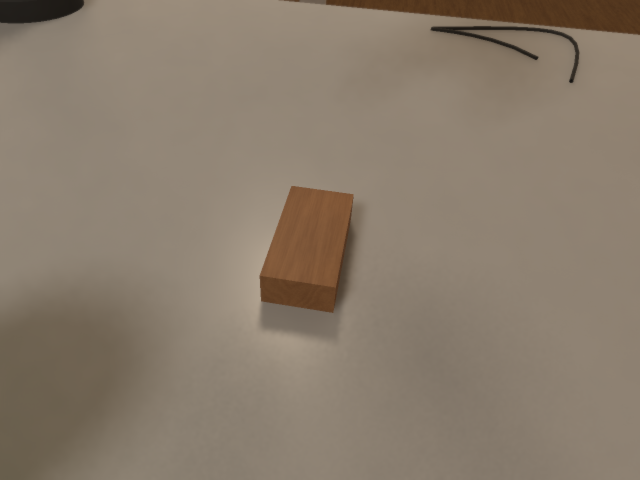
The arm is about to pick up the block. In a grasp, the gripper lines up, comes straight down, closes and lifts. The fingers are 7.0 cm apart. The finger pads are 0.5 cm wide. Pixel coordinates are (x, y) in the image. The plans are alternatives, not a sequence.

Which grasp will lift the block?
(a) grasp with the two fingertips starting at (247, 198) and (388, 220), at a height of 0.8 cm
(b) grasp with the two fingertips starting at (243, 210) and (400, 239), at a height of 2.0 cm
(a)
